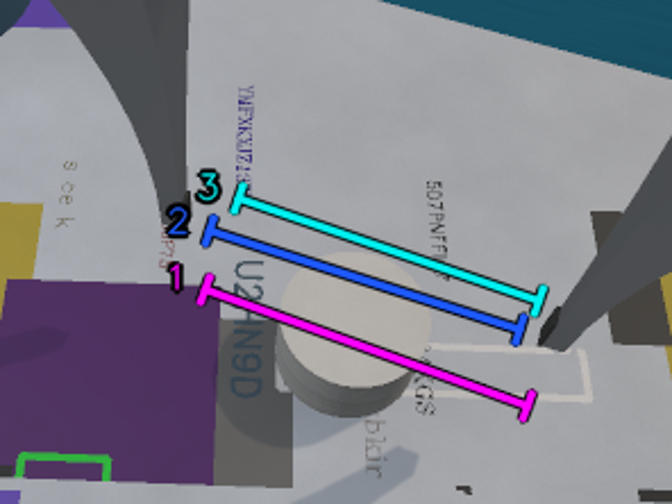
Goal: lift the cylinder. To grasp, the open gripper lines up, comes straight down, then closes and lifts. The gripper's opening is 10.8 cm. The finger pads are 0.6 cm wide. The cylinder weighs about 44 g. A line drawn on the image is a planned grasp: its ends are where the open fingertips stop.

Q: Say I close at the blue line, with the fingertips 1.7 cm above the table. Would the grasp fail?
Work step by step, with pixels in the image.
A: Open fingertips: (209, 230) and (519, 329)
Way in: clear.
The fingers overlap it by 1.0 cm from their tips.
They meet a corner or a slope.
That's too steep for friction to hold.
Answer: Yes.
